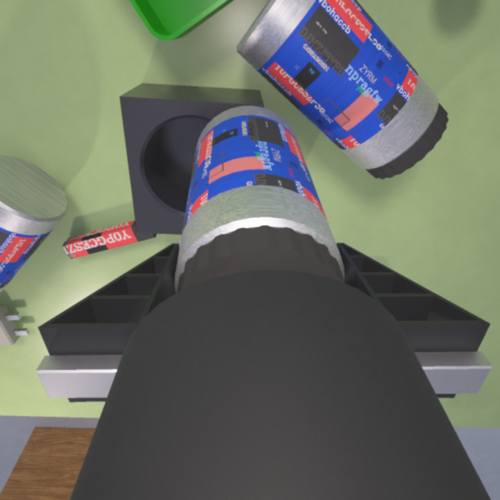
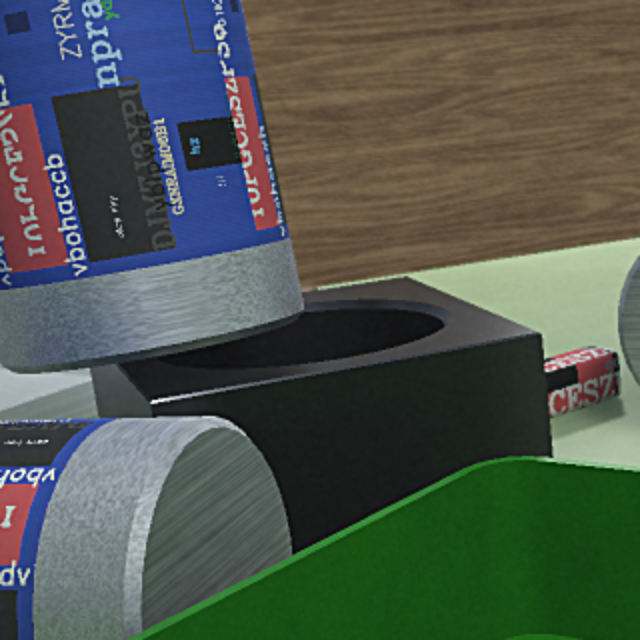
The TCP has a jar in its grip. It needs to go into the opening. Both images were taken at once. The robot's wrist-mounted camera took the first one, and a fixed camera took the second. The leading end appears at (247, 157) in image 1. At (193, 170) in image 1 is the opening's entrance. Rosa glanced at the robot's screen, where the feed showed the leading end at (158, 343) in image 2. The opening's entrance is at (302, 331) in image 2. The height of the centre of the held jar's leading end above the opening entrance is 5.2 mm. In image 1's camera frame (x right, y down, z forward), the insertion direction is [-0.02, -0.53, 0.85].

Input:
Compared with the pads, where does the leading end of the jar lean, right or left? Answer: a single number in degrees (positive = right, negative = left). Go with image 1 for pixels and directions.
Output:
-2
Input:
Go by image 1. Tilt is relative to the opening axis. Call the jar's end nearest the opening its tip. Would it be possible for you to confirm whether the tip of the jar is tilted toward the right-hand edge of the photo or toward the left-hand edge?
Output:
It is tilted toward the left-hand edge.
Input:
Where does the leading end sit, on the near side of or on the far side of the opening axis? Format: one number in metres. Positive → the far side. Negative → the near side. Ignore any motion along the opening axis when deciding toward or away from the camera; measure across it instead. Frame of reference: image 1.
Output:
-0.0177
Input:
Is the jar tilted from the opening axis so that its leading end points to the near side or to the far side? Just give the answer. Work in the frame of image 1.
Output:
near side
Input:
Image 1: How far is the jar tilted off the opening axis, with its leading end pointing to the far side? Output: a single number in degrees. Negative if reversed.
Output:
-7
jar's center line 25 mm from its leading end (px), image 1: (249, 175)
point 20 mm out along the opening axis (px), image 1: (190, 181)
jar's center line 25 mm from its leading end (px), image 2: (132, 231)
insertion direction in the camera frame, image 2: [0.07, 0.95, 0.31]
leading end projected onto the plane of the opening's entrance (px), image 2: (162, 366)
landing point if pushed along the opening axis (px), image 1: (247, 154)
